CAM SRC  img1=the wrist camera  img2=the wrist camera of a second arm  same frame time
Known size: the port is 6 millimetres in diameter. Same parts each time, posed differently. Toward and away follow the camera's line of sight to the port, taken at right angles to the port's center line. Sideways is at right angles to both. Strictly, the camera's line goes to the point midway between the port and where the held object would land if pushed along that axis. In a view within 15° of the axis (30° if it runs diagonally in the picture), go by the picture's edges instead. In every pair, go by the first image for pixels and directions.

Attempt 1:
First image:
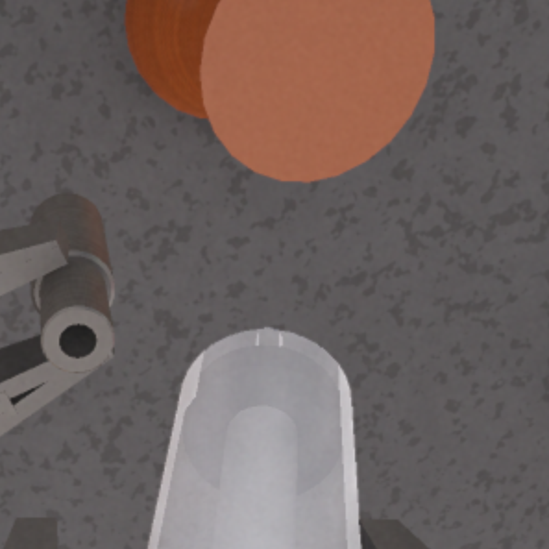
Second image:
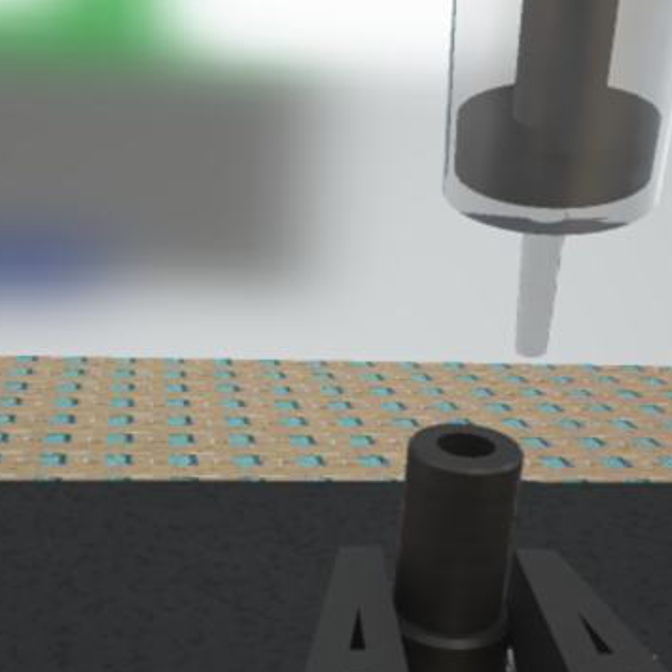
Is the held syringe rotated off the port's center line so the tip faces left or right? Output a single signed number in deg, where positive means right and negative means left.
13
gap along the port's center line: 0.8 mm

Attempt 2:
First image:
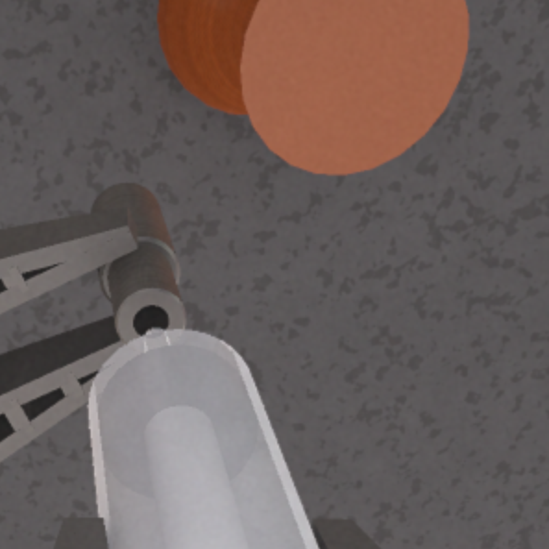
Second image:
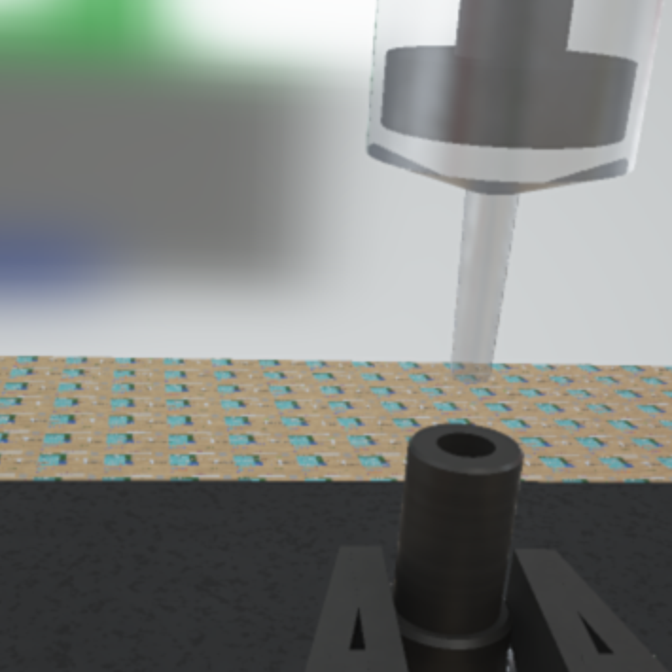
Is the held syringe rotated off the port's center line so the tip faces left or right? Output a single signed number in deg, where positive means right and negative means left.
0
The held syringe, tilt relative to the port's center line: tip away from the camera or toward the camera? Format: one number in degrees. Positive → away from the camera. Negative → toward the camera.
0
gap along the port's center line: 7.4 mm

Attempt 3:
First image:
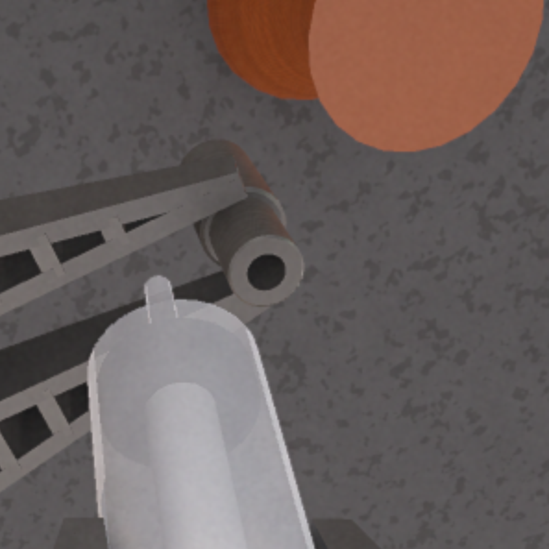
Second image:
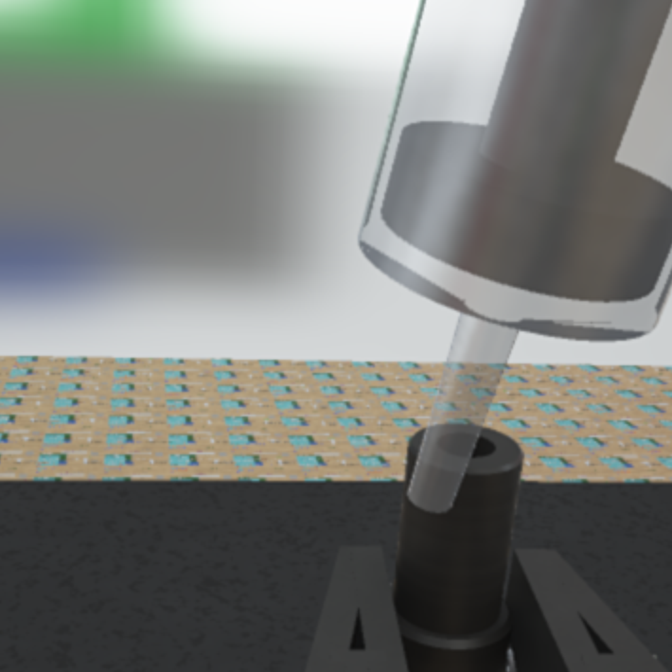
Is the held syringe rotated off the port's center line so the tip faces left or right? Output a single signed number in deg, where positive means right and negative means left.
5
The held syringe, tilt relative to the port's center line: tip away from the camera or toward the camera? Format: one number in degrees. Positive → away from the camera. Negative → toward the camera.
-10
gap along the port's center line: 1.9 mm

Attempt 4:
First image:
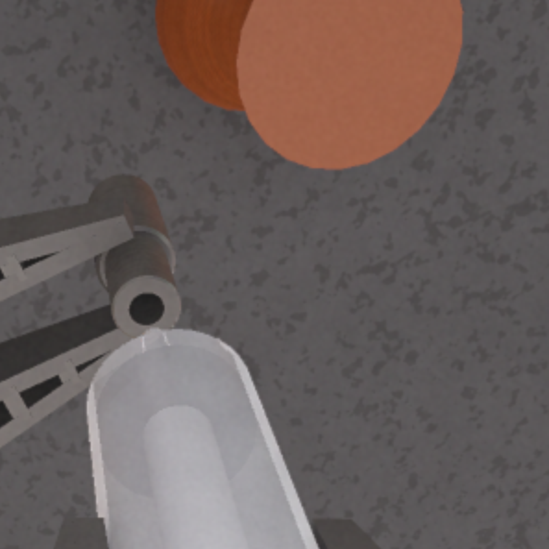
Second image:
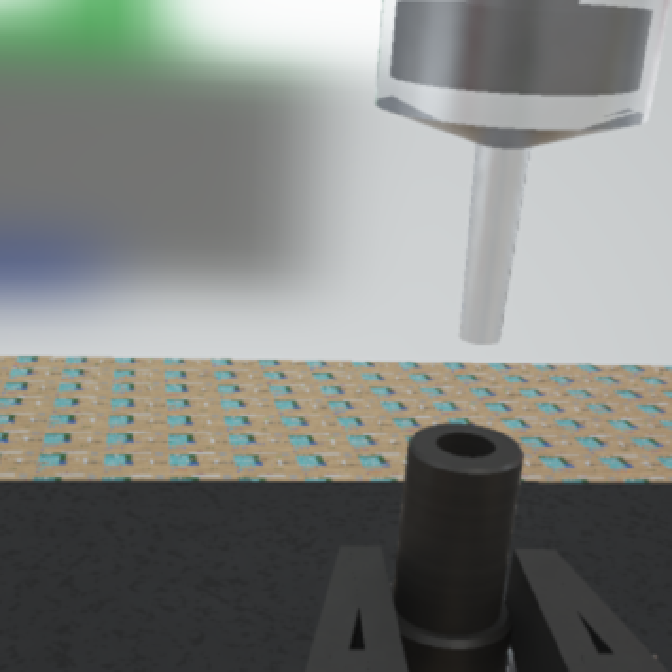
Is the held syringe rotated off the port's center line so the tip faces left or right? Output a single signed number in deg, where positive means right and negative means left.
0
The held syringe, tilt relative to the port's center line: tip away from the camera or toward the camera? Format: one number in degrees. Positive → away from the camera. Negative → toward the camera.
0
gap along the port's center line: 11.4 mm

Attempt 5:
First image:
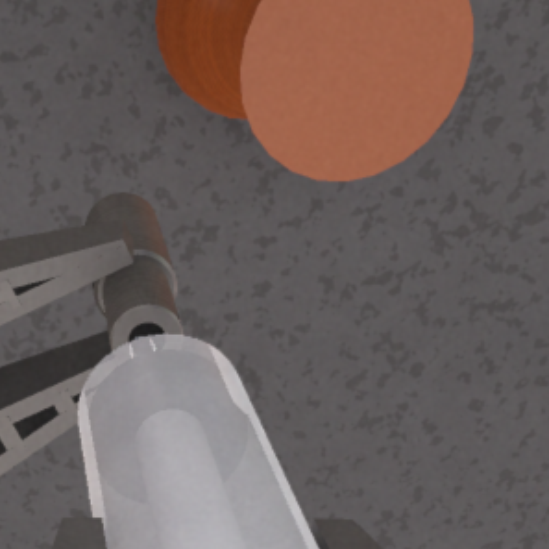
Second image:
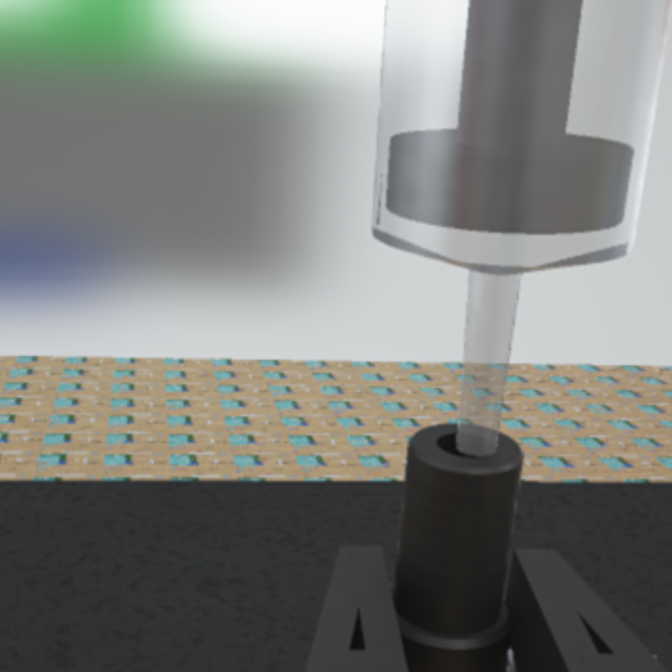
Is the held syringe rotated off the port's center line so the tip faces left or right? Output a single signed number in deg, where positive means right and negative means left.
-2
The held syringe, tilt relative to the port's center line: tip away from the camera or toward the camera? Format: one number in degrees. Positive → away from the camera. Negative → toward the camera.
1
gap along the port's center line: 0.2 mm

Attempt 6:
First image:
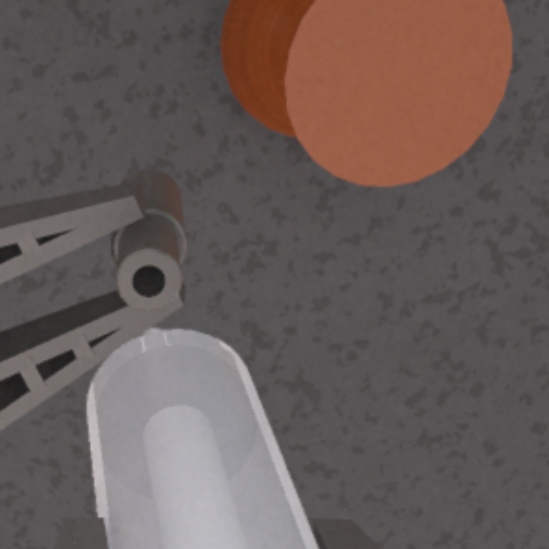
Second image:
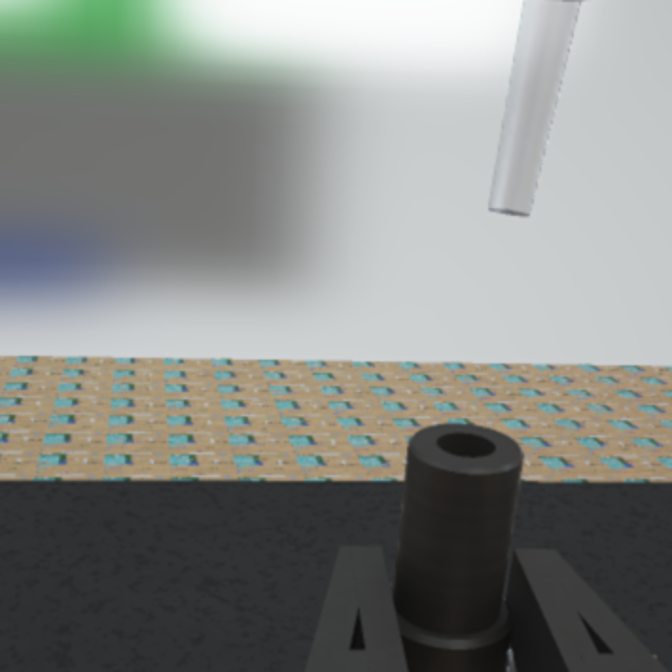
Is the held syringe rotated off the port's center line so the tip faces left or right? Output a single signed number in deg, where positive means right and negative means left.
-6
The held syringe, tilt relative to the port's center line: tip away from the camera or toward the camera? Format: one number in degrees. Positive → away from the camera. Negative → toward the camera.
-3
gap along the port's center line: 23.6 mm
